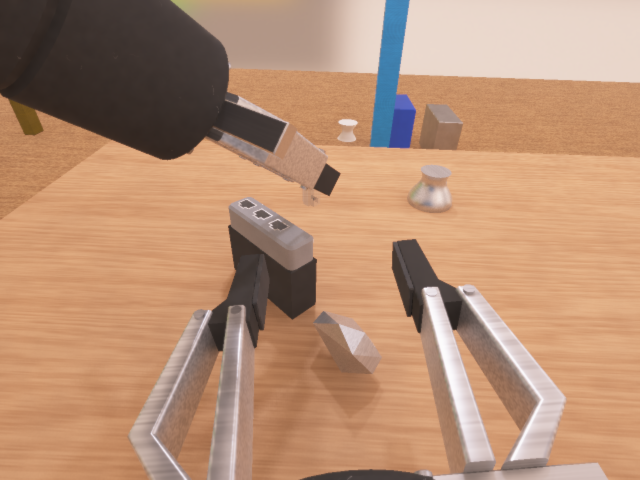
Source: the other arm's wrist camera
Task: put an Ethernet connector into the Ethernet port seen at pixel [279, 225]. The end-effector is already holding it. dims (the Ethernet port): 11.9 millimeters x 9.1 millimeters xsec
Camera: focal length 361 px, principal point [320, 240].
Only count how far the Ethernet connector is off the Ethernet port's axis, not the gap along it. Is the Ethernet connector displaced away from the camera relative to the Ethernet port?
Yes
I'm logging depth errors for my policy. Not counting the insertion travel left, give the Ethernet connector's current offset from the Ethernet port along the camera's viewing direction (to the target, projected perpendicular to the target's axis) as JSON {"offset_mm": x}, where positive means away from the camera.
{"offset_mm": 17.7}
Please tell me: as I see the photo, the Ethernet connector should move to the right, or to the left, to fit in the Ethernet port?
To the left
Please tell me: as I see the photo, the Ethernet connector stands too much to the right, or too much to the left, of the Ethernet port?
Too much to the right
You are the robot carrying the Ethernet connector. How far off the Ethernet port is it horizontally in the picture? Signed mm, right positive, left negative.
+23.2 mm
